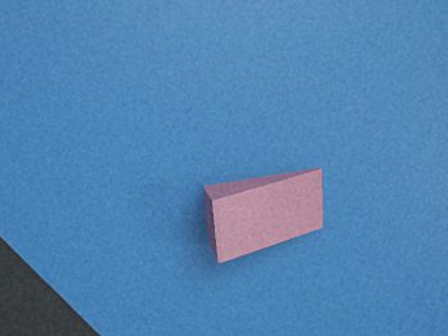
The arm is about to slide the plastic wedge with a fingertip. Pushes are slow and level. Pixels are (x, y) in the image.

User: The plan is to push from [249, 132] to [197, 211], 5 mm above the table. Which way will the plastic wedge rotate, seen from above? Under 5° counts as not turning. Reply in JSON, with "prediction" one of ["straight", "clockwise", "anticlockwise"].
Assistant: {"prediction": "anticlockwise"}
